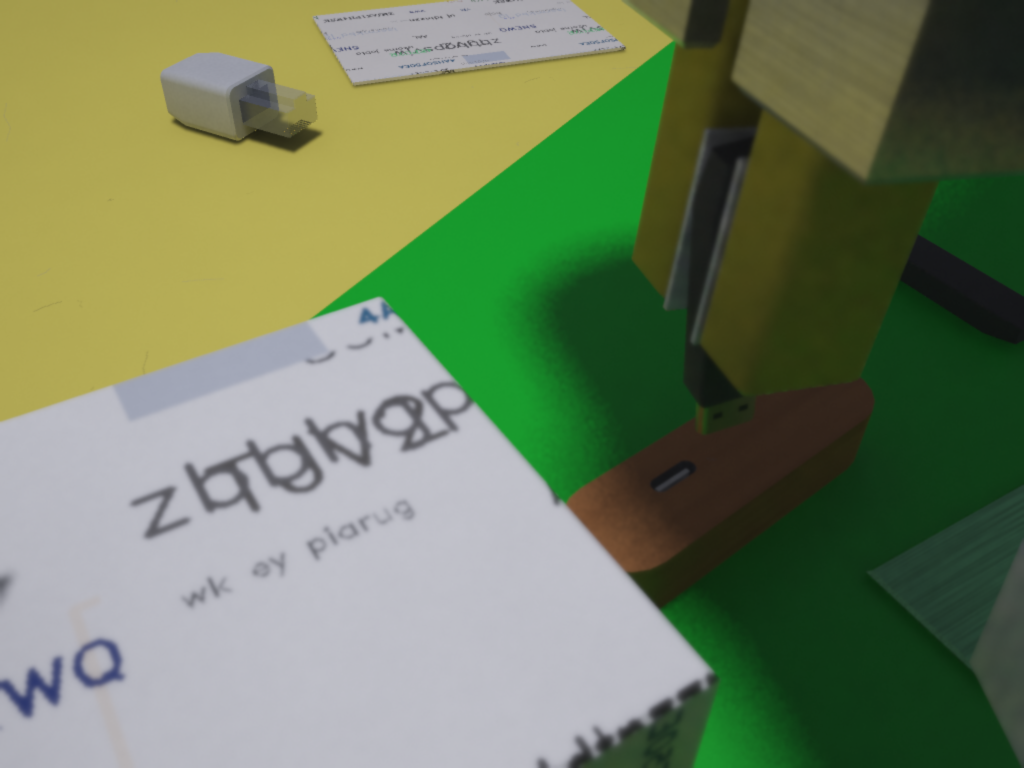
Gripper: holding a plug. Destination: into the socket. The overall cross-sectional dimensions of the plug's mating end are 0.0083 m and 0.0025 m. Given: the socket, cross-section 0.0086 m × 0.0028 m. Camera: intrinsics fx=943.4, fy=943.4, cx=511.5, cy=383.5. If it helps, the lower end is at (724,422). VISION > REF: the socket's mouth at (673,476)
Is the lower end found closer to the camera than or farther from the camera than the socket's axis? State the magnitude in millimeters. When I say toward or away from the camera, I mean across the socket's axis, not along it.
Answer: 3 mm closer
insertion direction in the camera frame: [-0.02, 0.75, 0.66]

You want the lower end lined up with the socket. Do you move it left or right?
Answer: left

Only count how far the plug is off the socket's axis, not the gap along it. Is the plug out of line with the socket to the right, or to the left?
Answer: right
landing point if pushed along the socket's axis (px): (705,500)
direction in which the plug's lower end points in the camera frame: [0.09, 0.71, 0.70]
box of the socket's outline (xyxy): [650, 460, 696, 492]
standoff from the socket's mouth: 16 mm

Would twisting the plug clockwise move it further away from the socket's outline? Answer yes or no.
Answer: Yes

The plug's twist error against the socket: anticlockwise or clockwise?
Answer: The twist error is clockwise.

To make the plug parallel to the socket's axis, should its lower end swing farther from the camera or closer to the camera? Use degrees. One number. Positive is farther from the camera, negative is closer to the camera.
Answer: -5.2

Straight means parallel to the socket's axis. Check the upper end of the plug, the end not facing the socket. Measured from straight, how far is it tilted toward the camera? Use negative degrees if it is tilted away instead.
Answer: 5.2°
